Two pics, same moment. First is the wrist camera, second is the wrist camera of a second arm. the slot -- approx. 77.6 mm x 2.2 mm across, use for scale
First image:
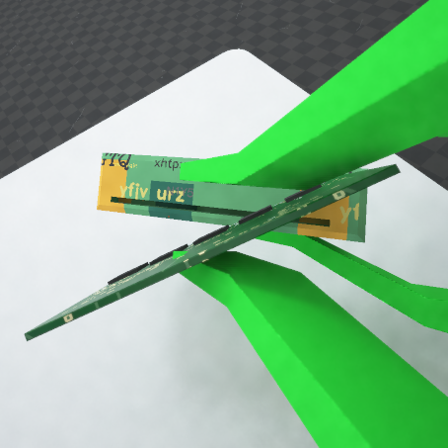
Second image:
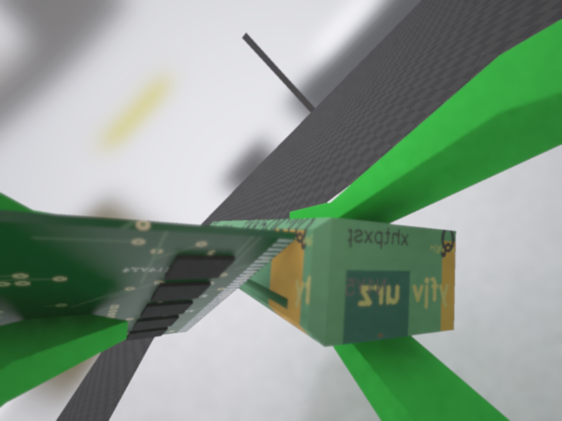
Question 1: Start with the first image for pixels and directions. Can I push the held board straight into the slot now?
Not yet. Tilt the held board's back end 7° left, pivoting on its leading end. Turn it 31° clockwise, as seen from its back end. Move the held board 7.3 mm left and 6.2 mm up in the image. Then guide it straight in.

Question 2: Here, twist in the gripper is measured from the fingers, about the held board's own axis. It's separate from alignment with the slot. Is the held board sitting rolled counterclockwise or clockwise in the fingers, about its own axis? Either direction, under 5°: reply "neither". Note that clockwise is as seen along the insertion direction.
counterclockwise
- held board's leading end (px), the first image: (227, 230)
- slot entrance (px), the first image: (208, 210)
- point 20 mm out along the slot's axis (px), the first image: (190, 212)
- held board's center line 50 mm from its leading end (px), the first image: (202, 253)
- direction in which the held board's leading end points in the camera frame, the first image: [0.24, 0.09, 0.97]
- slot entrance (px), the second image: (233, 273)
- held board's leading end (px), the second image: (224, 297)
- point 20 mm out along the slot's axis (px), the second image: (167, 273)
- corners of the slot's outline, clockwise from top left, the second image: (209, 258), (285, 297), (284, 308), (208, 262)
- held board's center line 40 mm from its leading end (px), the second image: (50, 309)
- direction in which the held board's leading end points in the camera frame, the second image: [0.83, 0.10, 0.55]
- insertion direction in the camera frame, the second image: [0.90, 0.10, 0.43]
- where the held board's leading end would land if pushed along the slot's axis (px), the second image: (239, 296)
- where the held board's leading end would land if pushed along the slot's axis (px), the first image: (230, 228)
